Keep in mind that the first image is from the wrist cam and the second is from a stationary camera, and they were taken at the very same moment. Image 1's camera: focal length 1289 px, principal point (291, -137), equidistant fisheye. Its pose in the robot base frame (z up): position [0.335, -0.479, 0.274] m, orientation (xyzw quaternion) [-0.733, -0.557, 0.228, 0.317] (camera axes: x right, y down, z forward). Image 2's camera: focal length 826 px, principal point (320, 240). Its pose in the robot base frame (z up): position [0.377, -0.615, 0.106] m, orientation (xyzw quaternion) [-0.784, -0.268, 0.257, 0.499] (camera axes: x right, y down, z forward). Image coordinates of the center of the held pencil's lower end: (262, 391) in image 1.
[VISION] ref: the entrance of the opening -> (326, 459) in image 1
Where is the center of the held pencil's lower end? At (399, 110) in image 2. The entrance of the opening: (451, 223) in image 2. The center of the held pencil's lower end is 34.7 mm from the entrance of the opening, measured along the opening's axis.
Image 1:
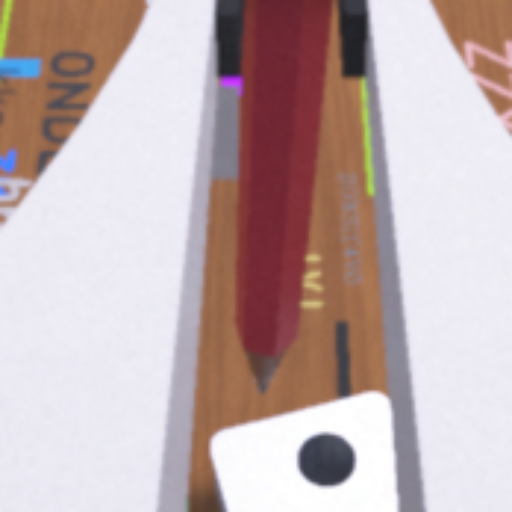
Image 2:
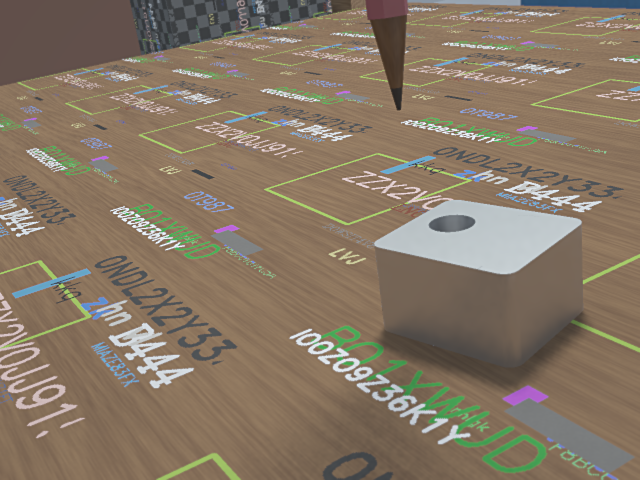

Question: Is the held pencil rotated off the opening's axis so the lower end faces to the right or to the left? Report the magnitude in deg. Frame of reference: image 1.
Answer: Left, 1 degree
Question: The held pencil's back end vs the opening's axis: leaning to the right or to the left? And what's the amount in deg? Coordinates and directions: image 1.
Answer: Right, 1 degree
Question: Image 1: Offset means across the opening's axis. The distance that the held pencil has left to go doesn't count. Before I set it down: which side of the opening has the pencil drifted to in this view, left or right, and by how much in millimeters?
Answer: Left, 13 millimeters
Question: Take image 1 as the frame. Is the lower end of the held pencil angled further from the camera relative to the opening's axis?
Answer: No
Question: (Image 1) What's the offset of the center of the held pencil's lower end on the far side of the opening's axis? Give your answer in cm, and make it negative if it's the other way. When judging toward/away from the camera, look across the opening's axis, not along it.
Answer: 0.0
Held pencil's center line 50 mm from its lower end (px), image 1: (271, 242)
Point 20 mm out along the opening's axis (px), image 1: (331, 425)
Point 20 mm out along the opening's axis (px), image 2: (446, 153)
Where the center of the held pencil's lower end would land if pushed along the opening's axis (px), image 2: (411, 236)
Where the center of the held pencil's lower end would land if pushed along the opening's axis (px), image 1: (262, 455)
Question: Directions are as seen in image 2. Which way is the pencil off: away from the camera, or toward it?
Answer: toward
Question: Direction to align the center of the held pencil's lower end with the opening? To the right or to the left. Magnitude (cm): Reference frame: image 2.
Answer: Right, 1.1 cm
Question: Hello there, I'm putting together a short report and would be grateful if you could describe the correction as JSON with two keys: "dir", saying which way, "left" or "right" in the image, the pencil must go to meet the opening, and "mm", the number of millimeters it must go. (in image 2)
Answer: {"dir": "right", "mm": 11}
